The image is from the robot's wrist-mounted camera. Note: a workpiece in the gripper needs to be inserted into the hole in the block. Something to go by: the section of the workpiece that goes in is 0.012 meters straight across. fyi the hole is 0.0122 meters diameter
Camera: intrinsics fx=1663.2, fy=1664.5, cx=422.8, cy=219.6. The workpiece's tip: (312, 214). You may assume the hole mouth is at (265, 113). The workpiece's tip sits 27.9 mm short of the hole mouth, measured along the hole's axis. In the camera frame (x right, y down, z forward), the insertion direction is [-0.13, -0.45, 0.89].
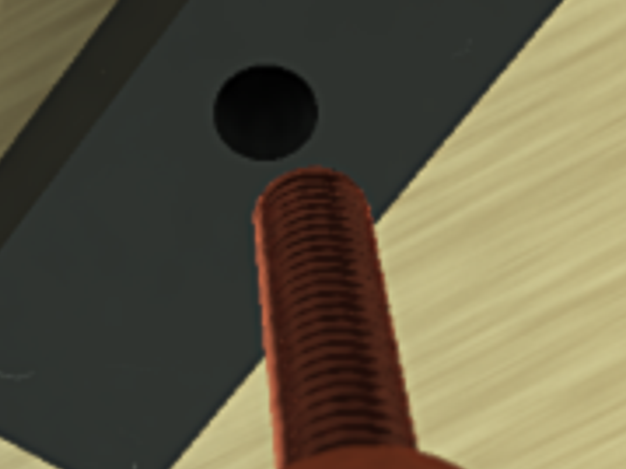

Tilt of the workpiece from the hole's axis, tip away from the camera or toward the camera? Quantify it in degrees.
4° toward
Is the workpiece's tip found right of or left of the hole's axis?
right
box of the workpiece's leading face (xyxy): [255, 165, 368, 262]
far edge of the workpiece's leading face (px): (318, 262)
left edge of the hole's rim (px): (213, 120)
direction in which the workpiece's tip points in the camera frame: [-0.13, -0.51, 0.85]
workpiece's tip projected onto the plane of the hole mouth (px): (295, 108)
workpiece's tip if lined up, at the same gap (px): (277, 220)
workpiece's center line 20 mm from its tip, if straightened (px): (327, 312)
